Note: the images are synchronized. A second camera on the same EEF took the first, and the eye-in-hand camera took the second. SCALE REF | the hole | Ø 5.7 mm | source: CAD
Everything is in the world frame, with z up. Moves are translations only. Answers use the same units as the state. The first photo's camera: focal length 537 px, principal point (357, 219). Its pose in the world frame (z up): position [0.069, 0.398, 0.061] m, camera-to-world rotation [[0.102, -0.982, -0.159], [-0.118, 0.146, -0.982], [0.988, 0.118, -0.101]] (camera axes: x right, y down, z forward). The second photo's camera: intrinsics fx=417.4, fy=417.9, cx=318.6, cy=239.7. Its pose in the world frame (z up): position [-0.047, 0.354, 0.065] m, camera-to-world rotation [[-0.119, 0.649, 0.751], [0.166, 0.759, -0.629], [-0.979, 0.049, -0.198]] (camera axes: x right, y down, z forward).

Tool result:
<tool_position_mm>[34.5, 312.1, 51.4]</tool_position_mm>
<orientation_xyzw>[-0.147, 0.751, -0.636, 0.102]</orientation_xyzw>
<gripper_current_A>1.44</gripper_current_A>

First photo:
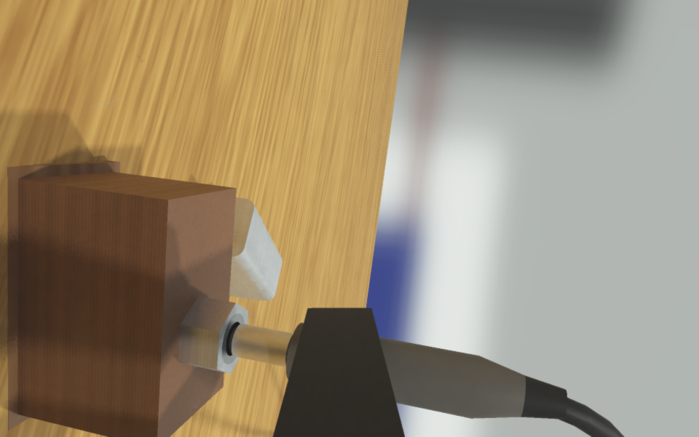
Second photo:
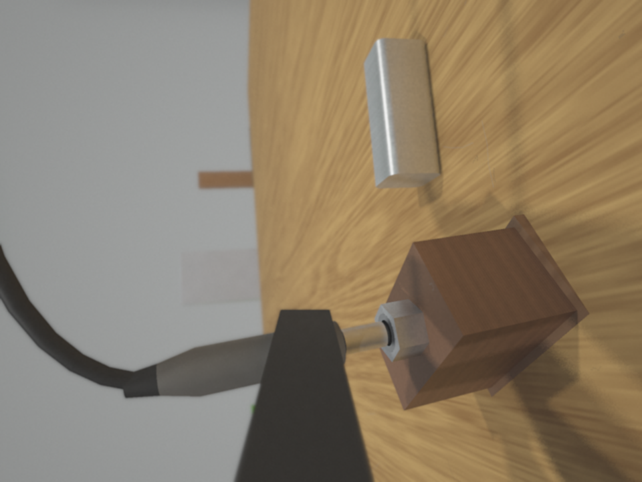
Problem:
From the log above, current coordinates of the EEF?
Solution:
[34.5, 312.1, 51.4]
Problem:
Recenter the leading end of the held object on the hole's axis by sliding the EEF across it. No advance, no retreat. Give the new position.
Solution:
[34.5, 312.0, 51.4]
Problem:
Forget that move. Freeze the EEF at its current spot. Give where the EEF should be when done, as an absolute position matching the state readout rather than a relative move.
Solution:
[34.5, 312.1, 51.4]
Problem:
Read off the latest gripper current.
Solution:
1.44 A
